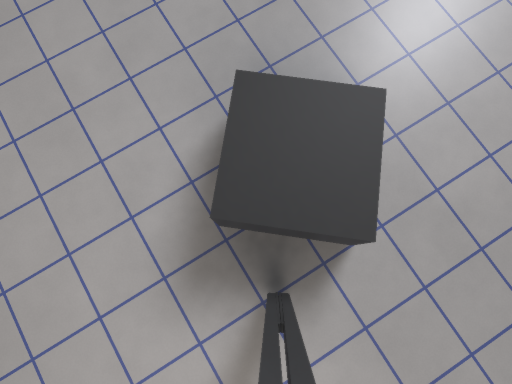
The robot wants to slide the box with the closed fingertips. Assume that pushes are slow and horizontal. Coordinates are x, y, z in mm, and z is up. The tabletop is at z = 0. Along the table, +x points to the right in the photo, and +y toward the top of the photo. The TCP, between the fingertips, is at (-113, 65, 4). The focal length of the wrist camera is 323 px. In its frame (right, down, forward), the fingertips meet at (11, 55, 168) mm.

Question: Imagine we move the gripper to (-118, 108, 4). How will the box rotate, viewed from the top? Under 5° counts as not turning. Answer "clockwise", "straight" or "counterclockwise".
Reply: clockwise
